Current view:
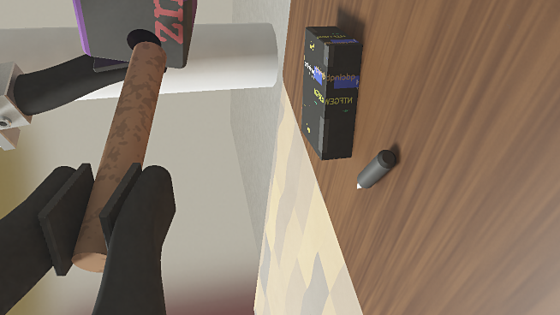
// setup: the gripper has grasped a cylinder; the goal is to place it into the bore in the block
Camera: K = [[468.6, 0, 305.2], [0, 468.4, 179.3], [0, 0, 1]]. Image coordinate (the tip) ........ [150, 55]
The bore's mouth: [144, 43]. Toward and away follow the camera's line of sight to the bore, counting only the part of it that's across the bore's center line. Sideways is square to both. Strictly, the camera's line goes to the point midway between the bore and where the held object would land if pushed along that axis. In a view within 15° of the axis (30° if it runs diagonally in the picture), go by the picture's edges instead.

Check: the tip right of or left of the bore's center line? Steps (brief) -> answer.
Tip at [150, 55], bore at [144, 43]
Gap along the axis ≈ 4.5 mm
Pushed straight in, it lands at [152, 46]
Its miss has a component of 8.6 px right
Scale that way ≈ 3.12 px/mm
Offset = 8.6 / 3.12 = 2.8 mm
=> Right

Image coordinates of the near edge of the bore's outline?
[147, 30]

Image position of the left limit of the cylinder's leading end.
[133, 49]

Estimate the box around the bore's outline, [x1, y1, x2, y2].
[126, 29, 161, 56]

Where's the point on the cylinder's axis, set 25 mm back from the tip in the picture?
[136, 107]

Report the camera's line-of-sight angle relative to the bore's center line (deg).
41

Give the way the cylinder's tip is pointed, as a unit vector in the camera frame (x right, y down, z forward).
[-0.03, -0.81, 0.59]

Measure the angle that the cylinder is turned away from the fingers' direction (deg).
25

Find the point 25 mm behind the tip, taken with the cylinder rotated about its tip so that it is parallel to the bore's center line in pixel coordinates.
[136, 107]
